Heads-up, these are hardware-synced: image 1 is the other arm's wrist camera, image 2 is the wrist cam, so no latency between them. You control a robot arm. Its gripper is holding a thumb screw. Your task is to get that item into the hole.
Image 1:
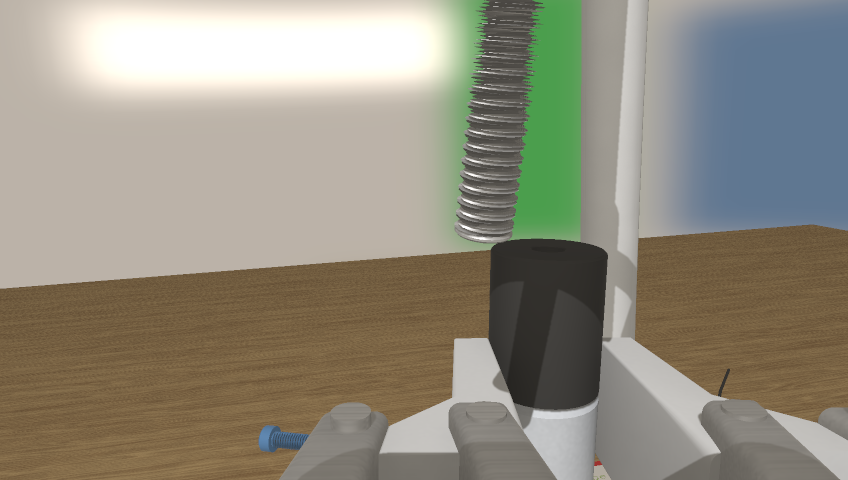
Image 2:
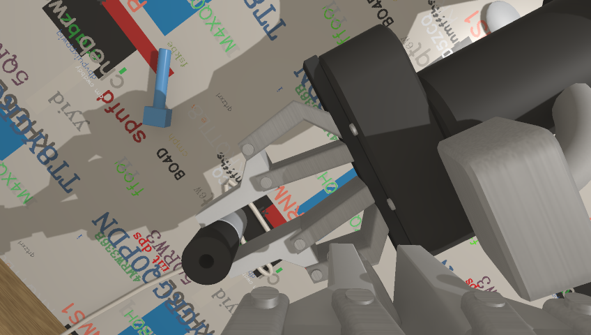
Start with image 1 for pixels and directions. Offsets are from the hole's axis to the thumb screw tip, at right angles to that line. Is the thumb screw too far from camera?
No

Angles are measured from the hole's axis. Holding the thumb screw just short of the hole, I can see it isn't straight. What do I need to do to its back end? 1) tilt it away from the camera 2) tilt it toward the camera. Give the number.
1

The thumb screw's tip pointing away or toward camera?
away

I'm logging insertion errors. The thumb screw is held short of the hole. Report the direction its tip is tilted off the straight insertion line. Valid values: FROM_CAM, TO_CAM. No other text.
FROM_CAM

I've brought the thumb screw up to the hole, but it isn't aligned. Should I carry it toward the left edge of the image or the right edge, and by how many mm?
The right edge, 7 mm

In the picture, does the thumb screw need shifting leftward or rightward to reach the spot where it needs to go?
It needs shifting rightward.

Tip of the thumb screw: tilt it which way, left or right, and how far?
6° to the right
